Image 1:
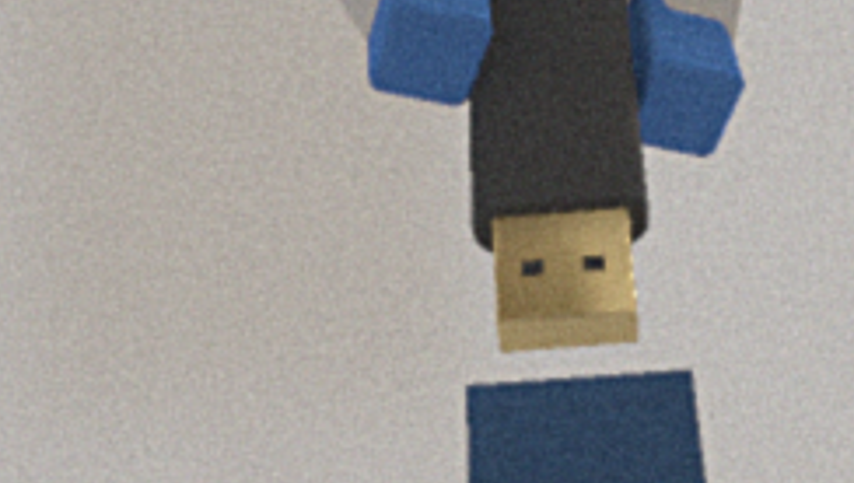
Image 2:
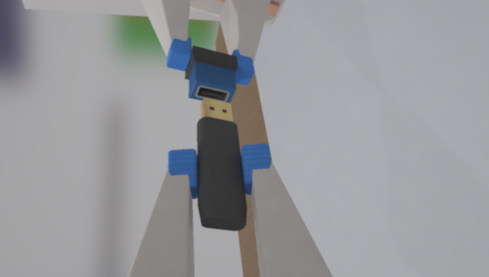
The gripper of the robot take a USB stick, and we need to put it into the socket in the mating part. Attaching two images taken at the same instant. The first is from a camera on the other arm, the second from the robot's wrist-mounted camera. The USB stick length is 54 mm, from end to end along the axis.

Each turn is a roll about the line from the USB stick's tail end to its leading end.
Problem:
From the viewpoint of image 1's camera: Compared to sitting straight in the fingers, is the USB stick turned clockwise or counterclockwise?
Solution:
counterclockwise
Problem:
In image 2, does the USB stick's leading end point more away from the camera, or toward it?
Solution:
away
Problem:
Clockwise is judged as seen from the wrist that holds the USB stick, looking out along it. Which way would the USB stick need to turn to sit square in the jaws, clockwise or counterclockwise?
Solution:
counterclockwise
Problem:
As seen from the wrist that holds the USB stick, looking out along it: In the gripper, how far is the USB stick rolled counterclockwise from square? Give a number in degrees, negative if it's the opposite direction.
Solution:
-22
